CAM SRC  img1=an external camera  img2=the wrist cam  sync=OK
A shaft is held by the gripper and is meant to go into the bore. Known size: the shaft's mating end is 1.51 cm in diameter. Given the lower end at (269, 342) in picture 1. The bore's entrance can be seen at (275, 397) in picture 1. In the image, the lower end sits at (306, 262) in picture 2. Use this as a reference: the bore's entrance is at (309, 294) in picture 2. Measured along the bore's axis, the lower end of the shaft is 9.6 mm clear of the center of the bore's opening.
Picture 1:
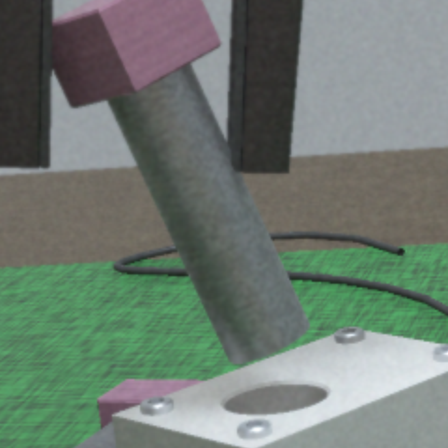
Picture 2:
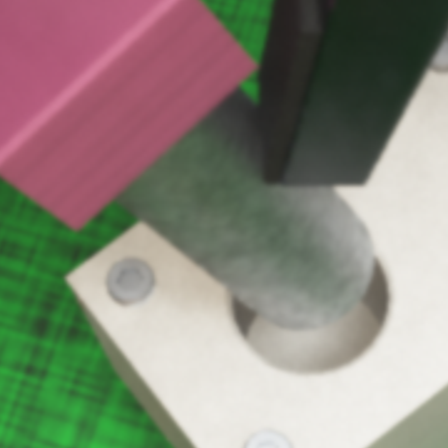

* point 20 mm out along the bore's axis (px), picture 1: (262, 284)
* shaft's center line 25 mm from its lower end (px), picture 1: (208, 210)
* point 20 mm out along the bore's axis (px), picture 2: (303, 234)
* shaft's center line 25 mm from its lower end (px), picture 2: (218, 180)
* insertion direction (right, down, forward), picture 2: [0.13, 0.36, 0.92]
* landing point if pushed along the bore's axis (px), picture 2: (309, 290)
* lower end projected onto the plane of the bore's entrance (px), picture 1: (275, 396)
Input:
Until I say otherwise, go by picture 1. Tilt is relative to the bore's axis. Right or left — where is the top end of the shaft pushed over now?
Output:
It is pushed over to the left.
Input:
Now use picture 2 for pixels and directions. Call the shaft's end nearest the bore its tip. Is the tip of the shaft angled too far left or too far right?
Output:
Too far right
